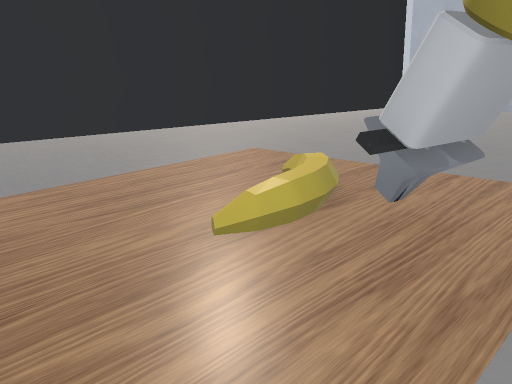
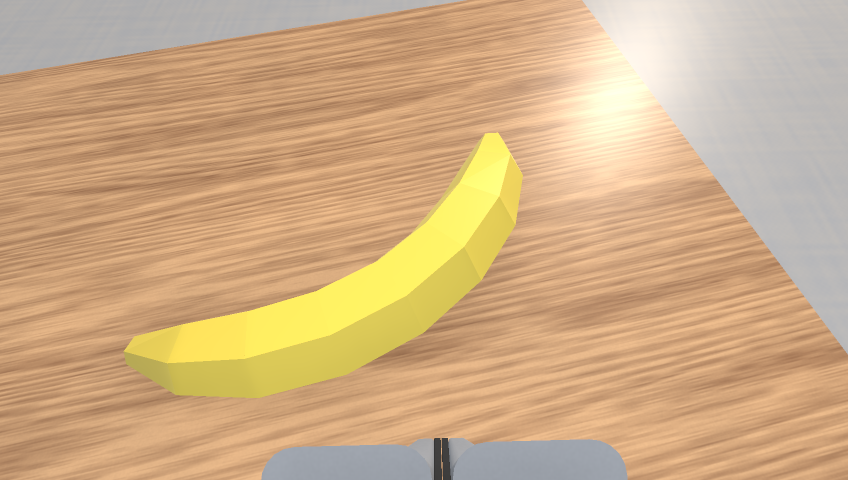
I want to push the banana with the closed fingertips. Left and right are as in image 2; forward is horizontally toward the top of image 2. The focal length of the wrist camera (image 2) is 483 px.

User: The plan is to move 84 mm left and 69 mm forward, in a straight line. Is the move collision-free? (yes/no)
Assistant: no
